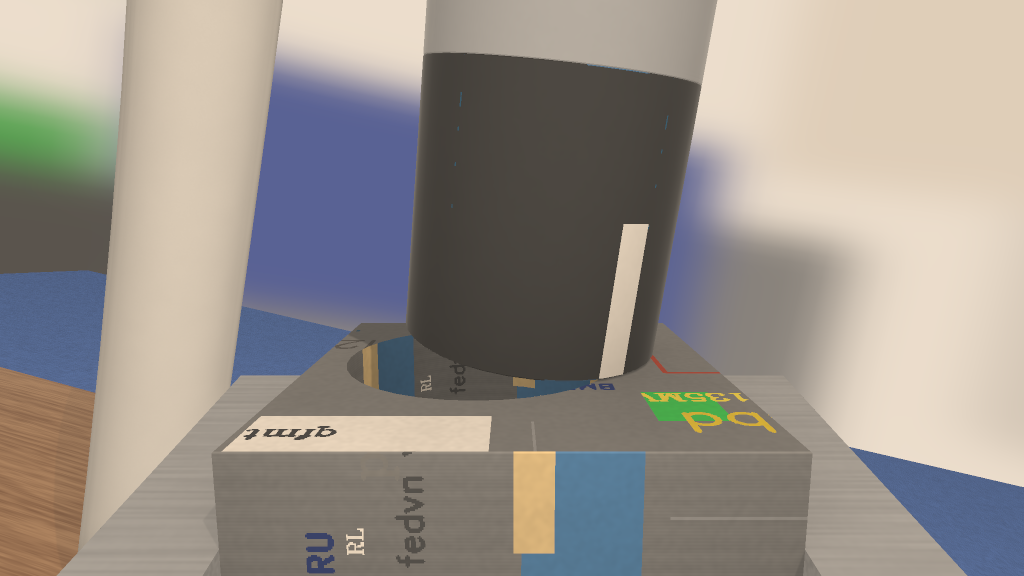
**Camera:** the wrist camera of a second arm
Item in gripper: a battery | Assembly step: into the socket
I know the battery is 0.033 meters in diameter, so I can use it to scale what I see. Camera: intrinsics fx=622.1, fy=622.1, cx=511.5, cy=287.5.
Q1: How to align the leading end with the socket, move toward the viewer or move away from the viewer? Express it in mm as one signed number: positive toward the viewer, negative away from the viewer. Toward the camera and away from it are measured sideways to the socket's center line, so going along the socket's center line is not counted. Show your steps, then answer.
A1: Leading end at (529, 330), socket at (481, 357)
Gap along the axis ≈ 2.6 mm
Pushed straight in, it lands at (529, 349)
Its miss has a component of 7.4 px away from the viewer
Scale that way ≈ 1.94 px/mm
Offset = 7.4 / 1.94 = 3.8 mm
So: 3.8

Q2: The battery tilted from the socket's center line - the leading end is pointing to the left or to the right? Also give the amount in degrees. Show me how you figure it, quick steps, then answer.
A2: Leading end at (529, 330)
30 mm back along its center line: (557, 99)
If it were straight, that would be at (530, 100)
The difference has a component of 25.7 px to the right
At about 8.01 px/mm, that's 25.7 / 8.01 = 3.2 mm
Its rear end leans asin(3.2 / 30) = 6° that way, so its leading end points to the left
So: 6 degrees left

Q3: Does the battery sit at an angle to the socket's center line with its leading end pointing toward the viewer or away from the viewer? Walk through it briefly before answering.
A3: If it were straight, the battery would be seen about 77° from end-on
It's seen about 70° from end-on
Its rear end leans 77 - 70 = 7° toward the viewer, so its leading end points away from the viewer
So: away

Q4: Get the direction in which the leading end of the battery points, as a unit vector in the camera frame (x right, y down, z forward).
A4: [-0.11, 0.96, 0.27]

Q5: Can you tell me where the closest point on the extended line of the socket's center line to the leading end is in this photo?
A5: (481, 337)
